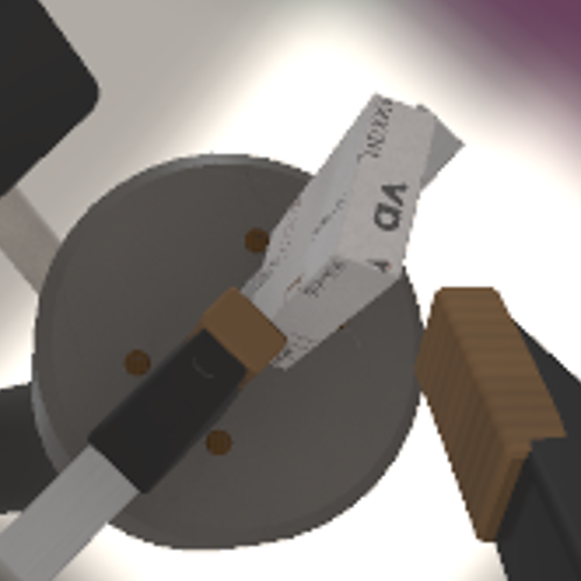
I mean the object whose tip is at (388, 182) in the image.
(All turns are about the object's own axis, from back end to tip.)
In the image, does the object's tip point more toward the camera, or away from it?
Toward
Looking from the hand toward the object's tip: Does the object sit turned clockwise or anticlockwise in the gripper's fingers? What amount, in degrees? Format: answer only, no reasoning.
Clockwise, 27°
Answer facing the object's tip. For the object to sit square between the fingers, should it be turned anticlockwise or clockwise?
Clockwise
